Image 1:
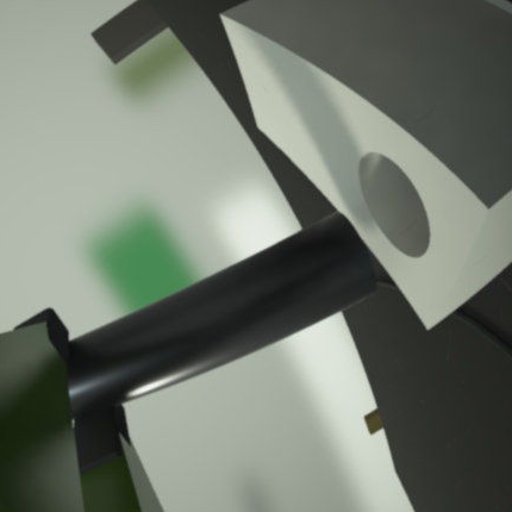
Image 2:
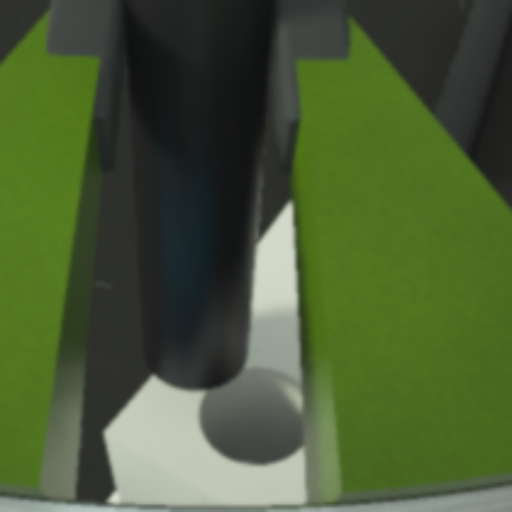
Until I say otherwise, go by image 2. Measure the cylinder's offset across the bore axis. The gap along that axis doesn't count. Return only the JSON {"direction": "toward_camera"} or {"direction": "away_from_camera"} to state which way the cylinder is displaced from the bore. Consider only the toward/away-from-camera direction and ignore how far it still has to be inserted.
{"direction": "away_from_camera"}
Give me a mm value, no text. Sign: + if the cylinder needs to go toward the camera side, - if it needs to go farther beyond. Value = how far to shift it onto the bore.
10
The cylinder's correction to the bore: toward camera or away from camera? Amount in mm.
Toward camera, 10 mm.
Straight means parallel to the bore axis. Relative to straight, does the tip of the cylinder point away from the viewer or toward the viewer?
toward
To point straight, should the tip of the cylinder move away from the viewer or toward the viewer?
away
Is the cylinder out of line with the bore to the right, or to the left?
left
